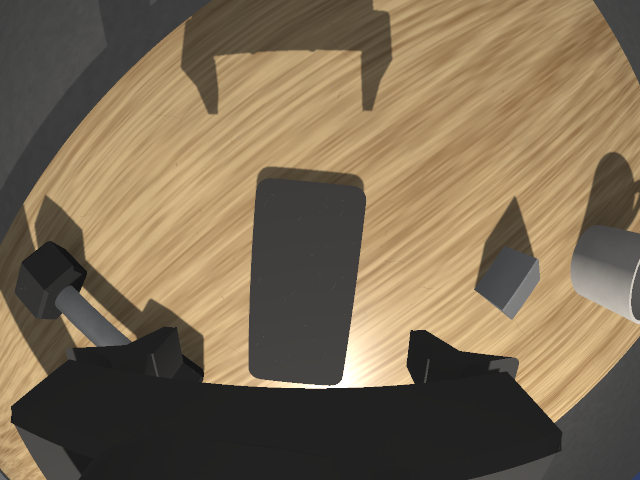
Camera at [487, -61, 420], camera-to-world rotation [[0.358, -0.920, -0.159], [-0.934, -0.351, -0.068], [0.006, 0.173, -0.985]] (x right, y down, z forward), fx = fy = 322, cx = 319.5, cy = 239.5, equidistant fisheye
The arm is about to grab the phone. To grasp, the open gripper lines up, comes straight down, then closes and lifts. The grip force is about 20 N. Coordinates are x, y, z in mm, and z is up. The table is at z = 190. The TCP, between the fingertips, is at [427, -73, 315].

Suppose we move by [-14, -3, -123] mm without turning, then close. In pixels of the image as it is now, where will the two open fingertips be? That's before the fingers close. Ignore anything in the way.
[243, 285] and [360, 285]

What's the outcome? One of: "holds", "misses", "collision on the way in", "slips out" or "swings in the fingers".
holds

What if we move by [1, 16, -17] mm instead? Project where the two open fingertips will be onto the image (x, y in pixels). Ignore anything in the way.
[163, 312] and [365, 317]

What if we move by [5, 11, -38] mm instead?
[190, 293] and [370, 295]

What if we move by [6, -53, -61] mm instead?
[314, 318] and [461, 312]

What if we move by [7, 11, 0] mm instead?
[159, 320] and [390, 325]
